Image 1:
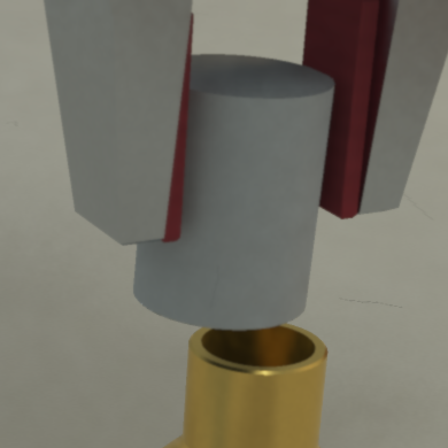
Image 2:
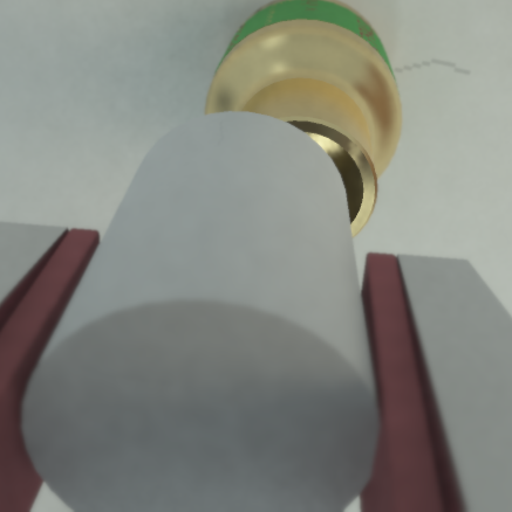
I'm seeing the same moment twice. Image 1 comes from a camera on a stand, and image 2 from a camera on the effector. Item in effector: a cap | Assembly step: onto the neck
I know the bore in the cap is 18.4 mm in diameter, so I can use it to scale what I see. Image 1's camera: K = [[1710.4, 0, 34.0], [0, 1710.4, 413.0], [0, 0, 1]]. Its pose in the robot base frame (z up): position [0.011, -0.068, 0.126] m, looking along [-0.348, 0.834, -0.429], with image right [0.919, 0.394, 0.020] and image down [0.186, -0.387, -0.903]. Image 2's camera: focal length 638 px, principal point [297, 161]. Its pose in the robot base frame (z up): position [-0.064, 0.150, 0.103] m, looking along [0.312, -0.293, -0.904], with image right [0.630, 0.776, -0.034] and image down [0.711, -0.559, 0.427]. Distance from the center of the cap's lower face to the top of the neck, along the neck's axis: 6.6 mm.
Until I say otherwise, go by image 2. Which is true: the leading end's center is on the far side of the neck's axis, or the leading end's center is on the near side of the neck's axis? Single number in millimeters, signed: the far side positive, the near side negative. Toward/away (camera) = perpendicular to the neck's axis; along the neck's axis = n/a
0
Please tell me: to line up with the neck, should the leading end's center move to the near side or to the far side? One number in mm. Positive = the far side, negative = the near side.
0
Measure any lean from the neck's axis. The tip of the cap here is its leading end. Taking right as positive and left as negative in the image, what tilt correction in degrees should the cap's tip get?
2°
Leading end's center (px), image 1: [218, 298]
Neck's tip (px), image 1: [258, 344]
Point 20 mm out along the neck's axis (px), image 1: [270, 192]
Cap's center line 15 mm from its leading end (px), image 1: [231, 182]
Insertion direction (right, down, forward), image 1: [-0.02, 0.90, 0.43]
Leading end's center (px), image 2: [239, 210]
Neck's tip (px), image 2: [297, 191]
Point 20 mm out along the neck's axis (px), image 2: [289, 306]
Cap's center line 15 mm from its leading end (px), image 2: [224, 305]
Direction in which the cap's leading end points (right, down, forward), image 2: [0.00, -0.43, 0.90]
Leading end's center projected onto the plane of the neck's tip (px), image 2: [246, 180]
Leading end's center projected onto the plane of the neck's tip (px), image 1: [215, 347]
